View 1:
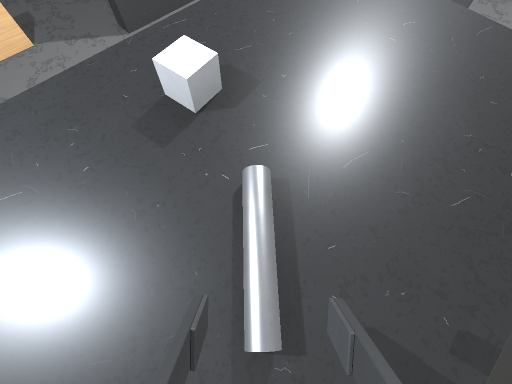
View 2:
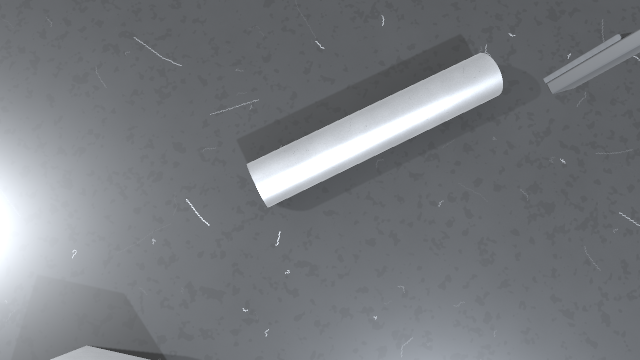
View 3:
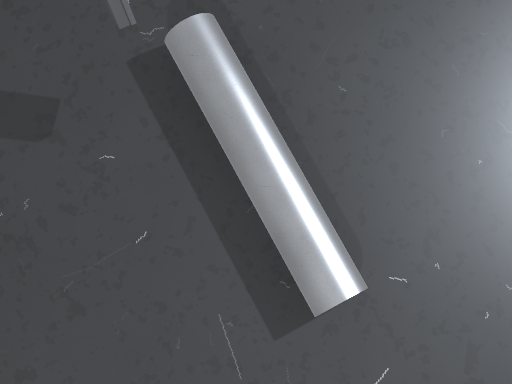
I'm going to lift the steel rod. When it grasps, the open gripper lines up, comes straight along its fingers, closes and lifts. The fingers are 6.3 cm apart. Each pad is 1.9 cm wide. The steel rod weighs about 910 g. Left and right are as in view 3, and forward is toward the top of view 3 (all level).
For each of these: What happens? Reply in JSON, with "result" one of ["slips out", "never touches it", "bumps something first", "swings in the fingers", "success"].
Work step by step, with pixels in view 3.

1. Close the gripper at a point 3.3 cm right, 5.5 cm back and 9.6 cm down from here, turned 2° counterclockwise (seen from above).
Open fingertips: (220, 196) and (328, 142)
Their height above the table: 1.4 cm
Way in: clear.
The fingers overlap it by 2.4 cm from their tips.
Width at the pads: 2.9 cm
Once gripped, the pads press on it head-on.
Weight: about 910 g
Center of mass: (262, 161)
The pads can hold that.
Answer: {"result": "success"}
